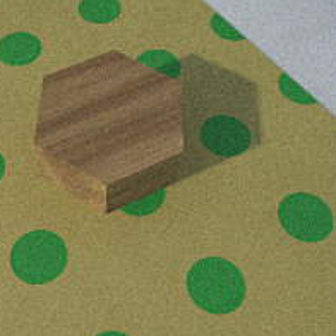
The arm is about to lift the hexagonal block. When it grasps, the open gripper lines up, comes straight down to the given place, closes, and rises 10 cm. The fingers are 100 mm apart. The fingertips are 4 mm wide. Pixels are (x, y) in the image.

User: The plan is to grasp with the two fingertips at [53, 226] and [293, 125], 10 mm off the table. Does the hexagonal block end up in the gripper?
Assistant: No.
